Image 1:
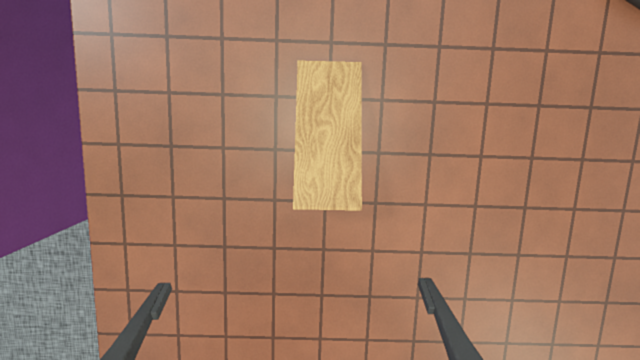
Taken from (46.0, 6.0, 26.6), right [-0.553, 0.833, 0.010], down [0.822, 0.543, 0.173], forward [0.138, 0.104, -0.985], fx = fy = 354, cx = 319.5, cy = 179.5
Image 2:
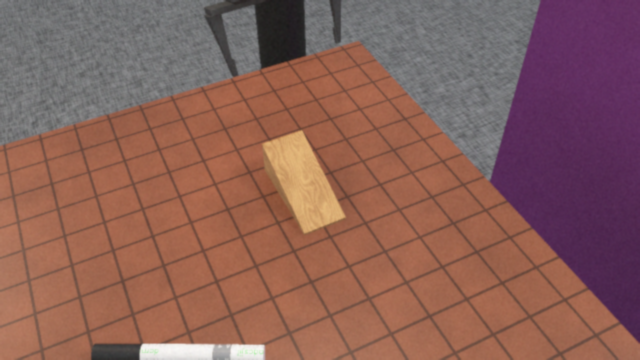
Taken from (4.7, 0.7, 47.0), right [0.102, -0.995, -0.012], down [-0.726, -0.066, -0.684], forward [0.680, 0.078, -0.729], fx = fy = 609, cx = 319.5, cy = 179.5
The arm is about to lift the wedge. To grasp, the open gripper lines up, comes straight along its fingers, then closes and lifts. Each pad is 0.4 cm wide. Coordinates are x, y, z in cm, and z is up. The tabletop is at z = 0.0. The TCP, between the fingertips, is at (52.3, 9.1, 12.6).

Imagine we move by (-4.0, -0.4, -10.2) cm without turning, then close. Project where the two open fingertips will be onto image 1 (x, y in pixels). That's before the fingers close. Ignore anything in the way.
(254, 168) and (405, 166)

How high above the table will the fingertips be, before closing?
2.4 cm

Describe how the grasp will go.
It's held firmly, and lifts cleanly.

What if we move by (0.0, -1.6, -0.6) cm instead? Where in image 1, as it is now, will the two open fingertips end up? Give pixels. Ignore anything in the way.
(144, 259) and (384, 255)

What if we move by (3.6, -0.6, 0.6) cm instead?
(111, 351) and (361, 347)

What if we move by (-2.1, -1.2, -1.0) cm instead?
(180, 222) and (418, 219)
